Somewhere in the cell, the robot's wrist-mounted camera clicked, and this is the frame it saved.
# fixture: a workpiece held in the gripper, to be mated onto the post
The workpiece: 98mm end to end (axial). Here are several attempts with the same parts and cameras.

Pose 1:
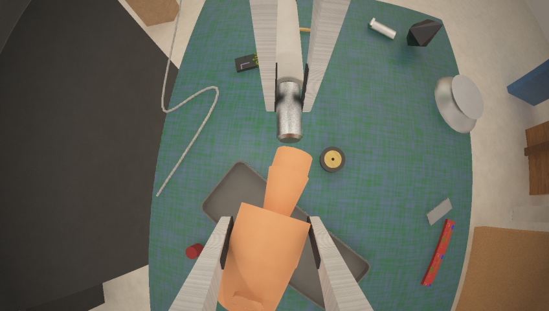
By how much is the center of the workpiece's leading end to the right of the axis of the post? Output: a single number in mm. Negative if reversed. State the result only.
+3.1

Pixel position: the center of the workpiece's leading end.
x=294, y=154

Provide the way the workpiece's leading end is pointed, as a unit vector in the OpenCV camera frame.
[0.31, -0.91, 0.27]

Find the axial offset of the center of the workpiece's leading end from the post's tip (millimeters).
10.8

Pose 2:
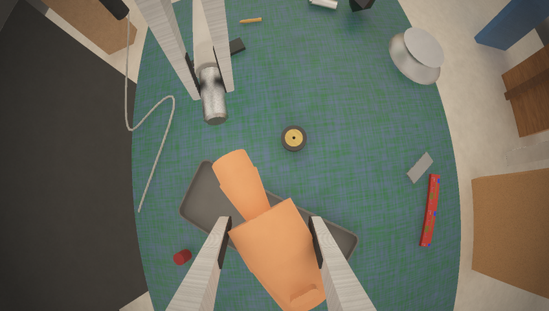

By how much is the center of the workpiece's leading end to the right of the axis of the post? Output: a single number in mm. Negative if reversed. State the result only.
+3.6

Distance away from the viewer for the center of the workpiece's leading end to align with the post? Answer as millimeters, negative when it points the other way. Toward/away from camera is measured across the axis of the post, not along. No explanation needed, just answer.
+7.9

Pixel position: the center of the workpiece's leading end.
x=228, y=158

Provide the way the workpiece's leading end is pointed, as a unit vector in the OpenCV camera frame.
[-0.49, -0.85, 0.18]

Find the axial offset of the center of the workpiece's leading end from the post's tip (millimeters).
29.4

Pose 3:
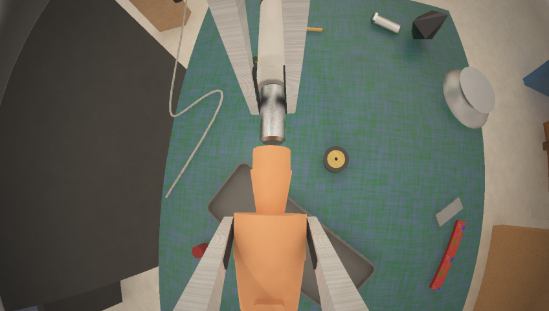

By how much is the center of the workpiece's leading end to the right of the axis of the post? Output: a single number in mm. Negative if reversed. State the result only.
-0.7

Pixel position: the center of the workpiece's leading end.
x=271, y=150

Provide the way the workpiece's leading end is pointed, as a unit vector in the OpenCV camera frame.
[0.02, -0.97, 0.23]

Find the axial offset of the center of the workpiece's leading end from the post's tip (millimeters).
7.9

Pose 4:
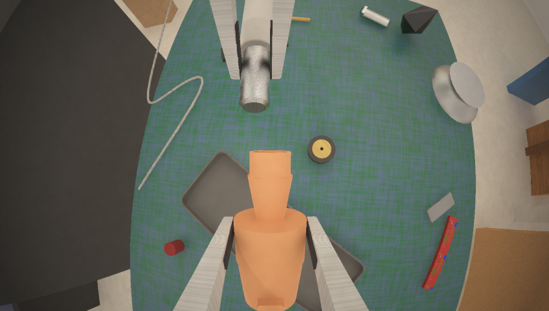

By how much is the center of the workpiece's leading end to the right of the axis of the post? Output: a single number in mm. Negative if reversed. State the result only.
+9.2

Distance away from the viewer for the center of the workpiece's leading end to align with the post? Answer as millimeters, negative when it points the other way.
-3.2

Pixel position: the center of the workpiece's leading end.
x=270, y=151

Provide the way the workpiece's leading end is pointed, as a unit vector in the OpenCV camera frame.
[0.00, -1.00, -0.09]

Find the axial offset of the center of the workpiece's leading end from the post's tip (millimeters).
24.8

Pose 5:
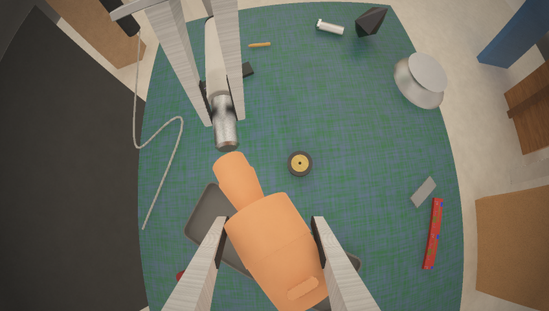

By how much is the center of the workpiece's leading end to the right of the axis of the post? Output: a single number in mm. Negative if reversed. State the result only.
-0.9

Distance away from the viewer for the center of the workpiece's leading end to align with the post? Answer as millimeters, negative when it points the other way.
+6.0

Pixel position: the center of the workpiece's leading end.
x=228, y=162

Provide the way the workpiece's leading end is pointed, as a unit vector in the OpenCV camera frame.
[-0.51, -0.76, 0.41]

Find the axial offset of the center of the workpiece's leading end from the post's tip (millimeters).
12.1

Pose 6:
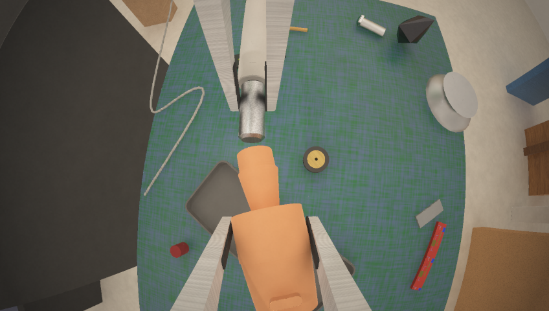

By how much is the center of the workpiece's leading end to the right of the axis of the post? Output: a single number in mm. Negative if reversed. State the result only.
+2.0

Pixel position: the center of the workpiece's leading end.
x=254, y=153

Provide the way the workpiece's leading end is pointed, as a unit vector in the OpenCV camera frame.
[-0.21, -0.91, 0.35]

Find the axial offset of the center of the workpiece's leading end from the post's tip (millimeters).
9.1

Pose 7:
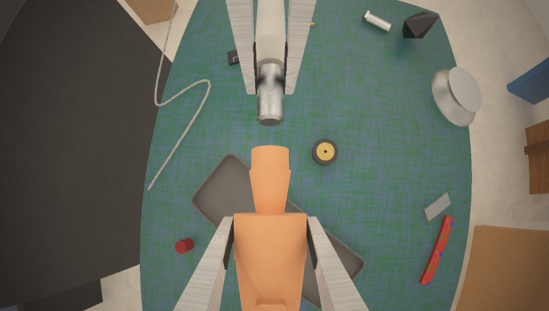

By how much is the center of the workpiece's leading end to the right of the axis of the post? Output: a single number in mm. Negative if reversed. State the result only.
0.0

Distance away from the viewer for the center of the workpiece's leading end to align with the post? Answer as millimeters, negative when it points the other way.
0.0

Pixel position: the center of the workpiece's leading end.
x=270, y=150

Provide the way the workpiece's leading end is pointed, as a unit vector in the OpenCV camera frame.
[0.00, -0.97, 0.22]

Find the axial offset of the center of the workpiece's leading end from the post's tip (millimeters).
18.0

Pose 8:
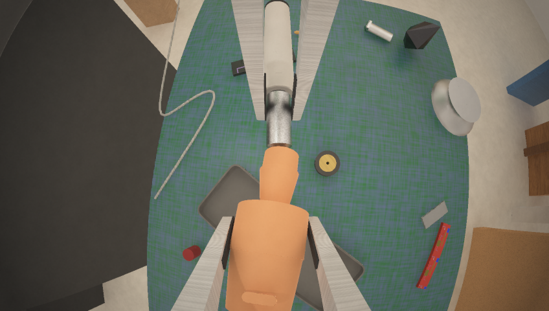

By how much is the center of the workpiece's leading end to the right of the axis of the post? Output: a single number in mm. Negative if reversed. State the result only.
+1.7

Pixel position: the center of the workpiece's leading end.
x=281, y=155

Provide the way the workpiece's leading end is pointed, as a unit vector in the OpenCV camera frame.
[0.14, -0.87, 0.48]

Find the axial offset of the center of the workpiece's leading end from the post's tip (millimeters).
4.6
